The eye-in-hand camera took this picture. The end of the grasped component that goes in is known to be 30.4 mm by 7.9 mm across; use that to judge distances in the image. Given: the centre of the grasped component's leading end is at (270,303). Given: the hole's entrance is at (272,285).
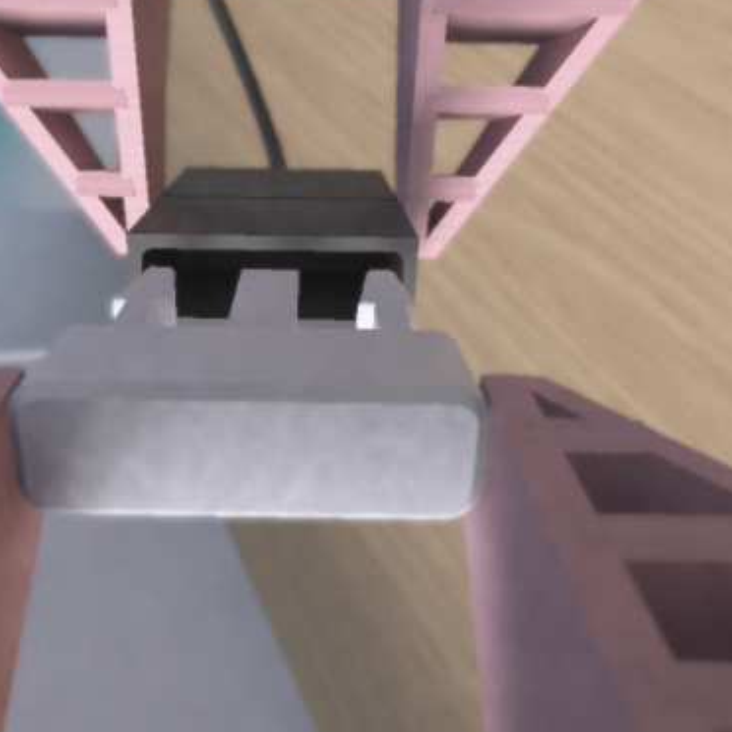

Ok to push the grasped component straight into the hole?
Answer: Yes. It's lined up and straight, so guide it straight in.
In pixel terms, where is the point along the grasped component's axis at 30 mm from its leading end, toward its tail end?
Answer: (254,413)
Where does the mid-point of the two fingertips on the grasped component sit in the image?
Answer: (254,426)
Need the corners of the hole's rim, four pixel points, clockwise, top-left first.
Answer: (140,247), (404,251), (400,321), (144,317)
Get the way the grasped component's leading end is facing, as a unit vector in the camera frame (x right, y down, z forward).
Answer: [0.01, -0.42, 0.91]
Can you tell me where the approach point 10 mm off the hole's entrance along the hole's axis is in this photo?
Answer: (269,309)
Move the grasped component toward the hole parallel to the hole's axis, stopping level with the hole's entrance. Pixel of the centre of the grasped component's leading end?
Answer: (272,285)
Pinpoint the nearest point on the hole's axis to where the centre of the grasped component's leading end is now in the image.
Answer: (270,302)
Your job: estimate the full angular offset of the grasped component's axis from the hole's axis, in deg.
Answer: 0 degrees
